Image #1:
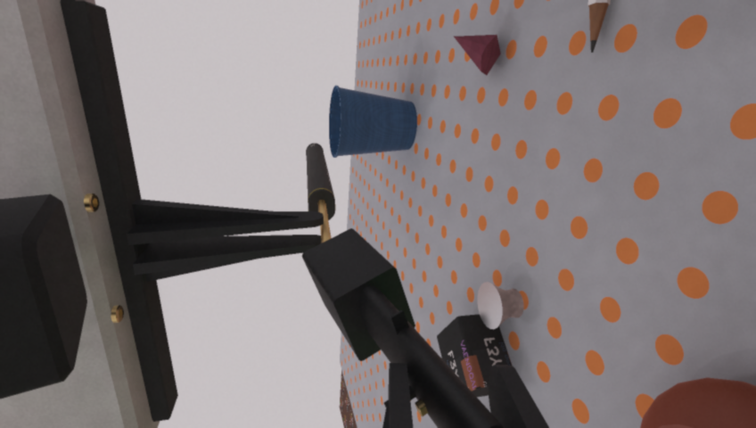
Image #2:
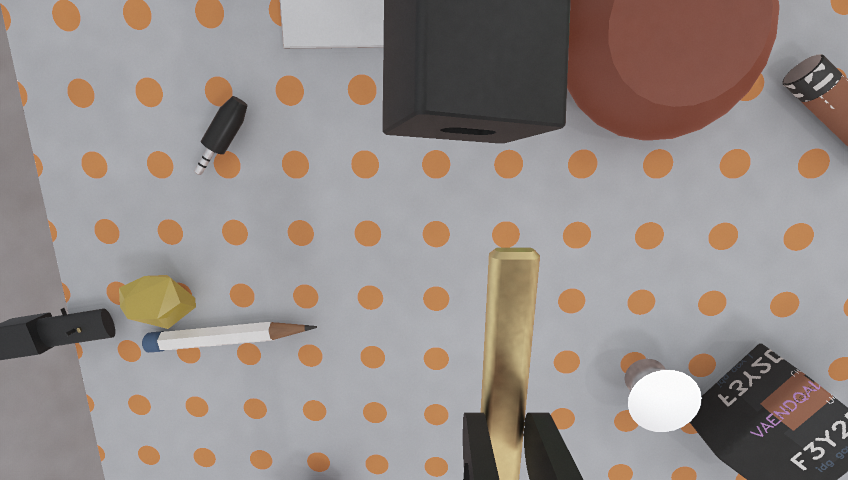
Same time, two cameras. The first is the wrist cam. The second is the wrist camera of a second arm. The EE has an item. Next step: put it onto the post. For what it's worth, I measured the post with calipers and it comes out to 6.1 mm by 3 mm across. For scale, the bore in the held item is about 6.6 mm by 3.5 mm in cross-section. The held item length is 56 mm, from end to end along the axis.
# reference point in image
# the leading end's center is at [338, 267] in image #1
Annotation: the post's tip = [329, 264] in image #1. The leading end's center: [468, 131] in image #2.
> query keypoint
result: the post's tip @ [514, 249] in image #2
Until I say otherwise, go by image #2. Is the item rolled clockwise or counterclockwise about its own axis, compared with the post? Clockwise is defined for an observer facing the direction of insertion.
Counterclockwise
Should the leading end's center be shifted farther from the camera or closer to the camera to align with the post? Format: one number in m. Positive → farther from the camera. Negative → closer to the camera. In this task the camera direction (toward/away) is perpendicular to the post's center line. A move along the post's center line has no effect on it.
-0.0006
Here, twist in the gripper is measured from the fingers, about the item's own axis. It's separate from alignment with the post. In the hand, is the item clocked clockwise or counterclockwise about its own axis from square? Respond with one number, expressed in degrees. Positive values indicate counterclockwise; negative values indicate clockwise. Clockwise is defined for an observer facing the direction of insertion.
19.1
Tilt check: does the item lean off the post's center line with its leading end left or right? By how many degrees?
Right, 1.3 degrees
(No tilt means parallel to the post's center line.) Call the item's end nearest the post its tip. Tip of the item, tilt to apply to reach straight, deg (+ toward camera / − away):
-15.9°
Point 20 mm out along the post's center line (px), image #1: [334, 303]
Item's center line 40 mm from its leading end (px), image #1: [428, 378]
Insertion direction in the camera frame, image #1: [-0.17, -0.33, 0.93]
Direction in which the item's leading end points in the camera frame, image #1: [-0.43, -0.32, 0.84]
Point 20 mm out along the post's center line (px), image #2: [527, 71]
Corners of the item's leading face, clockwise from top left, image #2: [380, 134], [417, 112], [569, 127], [503, 144]
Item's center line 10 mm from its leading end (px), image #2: [470, 40]
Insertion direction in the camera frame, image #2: [0.00, 0.94, 0.34]
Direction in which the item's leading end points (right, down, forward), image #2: [-0.02, 1.00, 0.07]
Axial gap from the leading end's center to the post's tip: 0.0137 m
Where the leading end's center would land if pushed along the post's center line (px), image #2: [464, 245]
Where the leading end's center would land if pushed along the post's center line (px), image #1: [334, 245]
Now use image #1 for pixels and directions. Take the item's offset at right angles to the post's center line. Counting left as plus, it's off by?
-2.2 mm
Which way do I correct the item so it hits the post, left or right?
left
